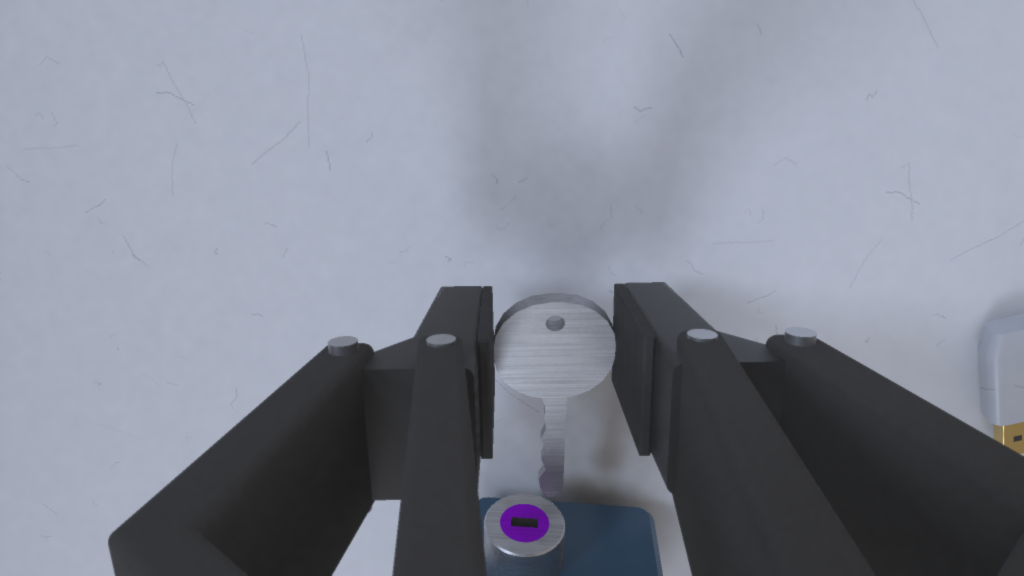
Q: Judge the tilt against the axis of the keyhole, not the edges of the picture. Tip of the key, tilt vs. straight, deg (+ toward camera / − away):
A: -5°

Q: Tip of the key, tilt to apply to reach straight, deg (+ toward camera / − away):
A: 5°

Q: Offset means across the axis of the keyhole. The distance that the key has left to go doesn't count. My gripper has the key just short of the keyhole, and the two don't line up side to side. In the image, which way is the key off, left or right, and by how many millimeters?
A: Right, 6 mm

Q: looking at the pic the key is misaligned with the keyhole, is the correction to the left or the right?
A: to the left

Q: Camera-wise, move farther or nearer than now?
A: Nearer

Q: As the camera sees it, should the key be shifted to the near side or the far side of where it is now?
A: the near side

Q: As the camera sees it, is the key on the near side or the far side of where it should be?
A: the far side

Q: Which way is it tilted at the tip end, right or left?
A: right
